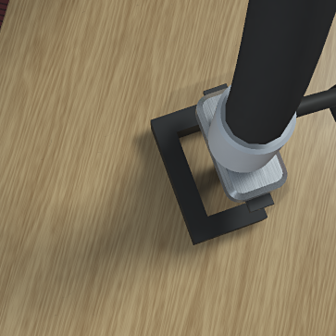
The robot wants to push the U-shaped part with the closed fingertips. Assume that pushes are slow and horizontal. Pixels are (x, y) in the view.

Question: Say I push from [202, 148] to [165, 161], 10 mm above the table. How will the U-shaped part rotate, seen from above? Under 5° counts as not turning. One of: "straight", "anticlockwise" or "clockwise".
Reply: anticlockwise
